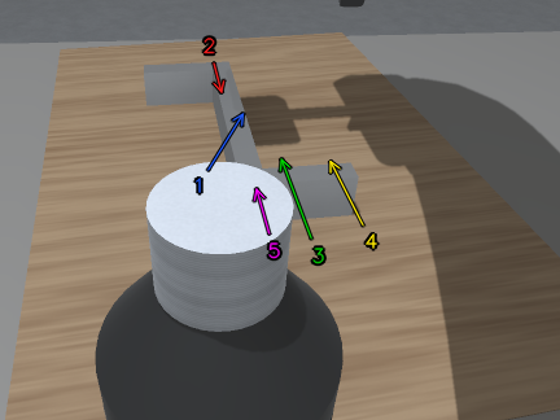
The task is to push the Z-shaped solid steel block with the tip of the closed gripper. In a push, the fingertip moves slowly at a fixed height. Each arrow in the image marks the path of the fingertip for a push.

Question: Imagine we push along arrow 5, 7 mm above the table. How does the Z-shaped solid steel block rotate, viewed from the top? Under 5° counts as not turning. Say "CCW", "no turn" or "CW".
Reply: no turn
